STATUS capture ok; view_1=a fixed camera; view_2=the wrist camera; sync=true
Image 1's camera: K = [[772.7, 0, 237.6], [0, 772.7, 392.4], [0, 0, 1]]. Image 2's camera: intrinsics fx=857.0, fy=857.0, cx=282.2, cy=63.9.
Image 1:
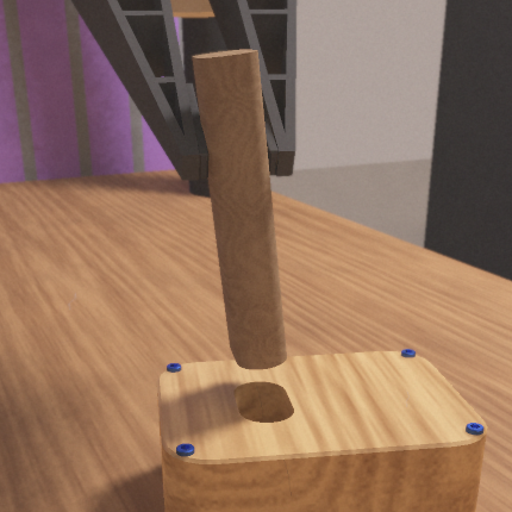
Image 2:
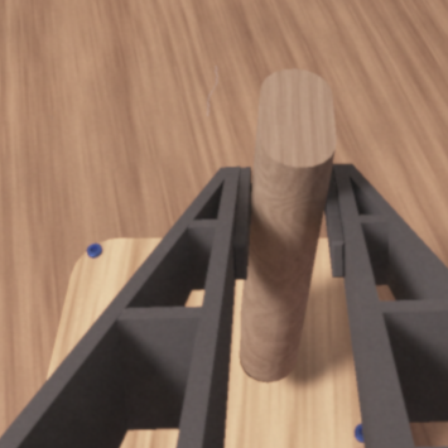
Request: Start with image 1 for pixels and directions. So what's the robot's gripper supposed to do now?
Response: Swing the held object's top 6° to the right, pivoting on its tip. Roll it 2° clockwise, as seen from its top. Move the held object 0.15 cm to the right and 0.64 cm toward the viewer. Then guide it straight in.

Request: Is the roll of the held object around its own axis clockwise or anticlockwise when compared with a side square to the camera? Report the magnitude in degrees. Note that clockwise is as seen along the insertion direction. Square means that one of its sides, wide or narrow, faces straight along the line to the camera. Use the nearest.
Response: 8° anticlockwise
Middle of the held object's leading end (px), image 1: [257, 351]
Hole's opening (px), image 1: [263, 401]
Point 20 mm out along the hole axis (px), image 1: [263, 332]
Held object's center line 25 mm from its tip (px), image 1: [247, 263]
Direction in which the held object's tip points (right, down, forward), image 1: [0.11, 0.89, 0.44]
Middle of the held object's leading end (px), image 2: [268, 332]
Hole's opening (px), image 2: [269, 334]
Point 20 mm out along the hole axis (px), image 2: [266, 290]
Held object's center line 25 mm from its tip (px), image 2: [276, 273]
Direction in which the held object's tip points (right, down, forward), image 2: [-0.08, 0.74, 0.67]
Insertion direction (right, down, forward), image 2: [0.02, 0.74, 0.67]
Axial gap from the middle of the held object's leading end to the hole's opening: 1.21 cm
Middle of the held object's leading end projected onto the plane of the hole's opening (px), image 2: [270, 358]
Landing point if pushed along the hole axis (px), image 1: [257, 391]

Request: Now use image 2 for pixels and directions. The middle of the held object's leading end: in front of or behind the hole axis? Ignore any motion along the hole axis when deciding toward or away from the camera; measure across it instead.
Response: In front
